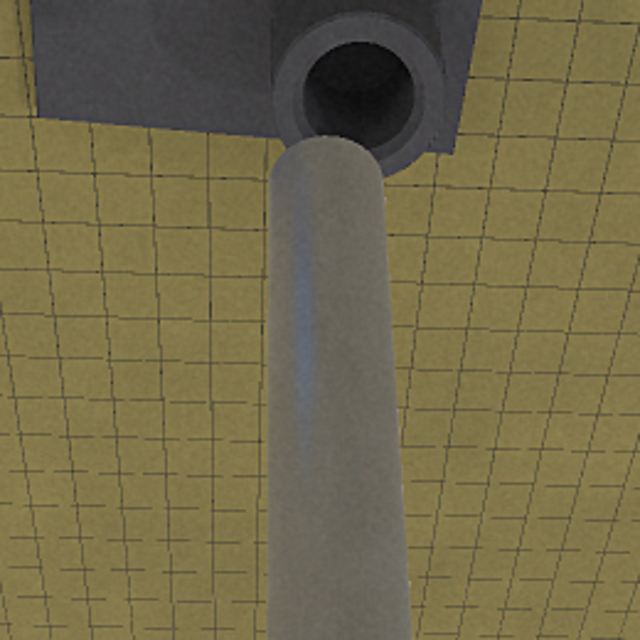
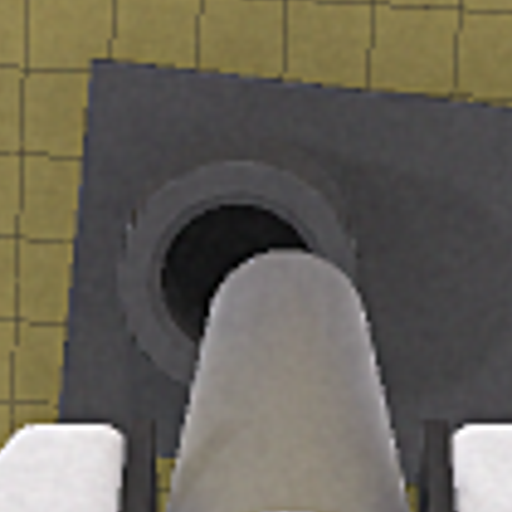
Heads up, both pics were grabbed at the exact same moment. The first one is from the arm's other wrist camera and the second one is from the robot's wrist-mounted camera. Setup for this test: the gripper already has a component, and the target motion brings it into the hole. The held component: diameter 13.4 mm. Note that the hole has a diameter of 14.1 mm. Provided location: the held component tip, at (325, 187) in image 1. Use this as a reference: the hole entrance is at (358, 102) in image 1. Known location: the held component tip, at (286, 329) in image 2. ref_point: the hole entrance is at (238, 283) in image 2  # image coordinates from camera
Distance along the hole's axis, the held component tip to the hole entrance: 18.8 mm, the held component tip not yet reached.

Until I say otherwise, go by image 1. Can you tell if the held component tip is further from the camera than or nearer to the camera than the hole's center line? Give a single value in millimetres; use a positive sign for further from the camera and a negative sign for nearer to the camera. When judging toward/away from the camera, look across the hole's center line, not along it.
-0.4

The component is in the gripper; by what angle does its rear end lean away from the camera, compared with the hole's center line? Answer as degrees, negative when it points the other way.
5

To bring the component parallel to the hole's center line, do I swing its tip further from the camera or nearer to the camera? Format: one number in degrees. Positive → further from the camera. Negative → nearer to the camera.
5
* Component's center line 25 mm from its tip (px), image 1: (330, 338)
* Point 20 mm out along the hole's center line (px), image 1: (364, 194)
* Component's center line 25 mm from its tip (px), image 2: (287, 371)
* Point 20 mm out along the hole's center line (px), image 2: (234, 330)
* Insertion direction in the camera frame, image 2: [0.00, -0.29, 0.96]
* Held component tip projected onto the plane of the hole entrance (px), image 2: (286, 285)
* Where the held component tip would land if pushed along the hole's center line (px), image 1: (323, 102)

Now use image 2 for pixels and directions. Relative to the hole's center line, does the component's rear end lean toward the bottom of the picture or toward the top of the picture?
Up
